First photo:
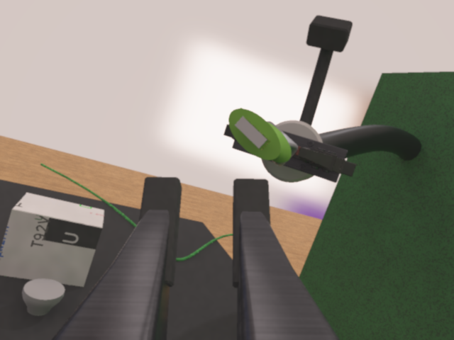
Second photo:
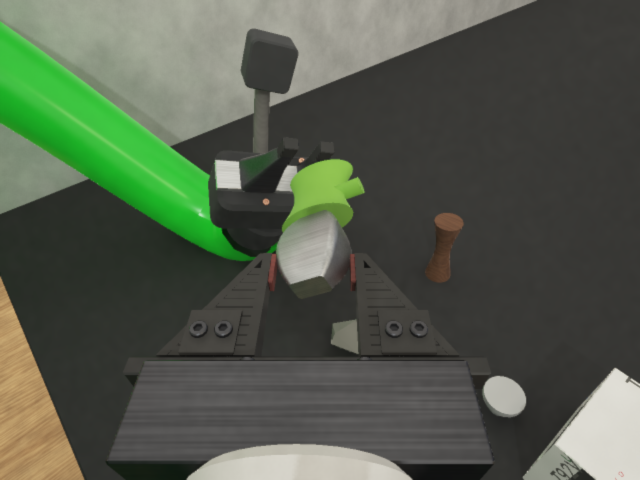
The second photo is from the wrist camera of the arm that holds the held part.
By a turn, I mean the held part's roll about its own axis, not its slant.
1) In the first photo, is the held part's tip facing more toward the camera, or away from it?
toward

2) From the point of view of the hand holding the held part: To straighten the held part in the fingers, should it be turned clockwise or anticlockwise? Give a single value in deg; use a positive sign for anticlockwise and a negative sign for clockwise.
-25.2
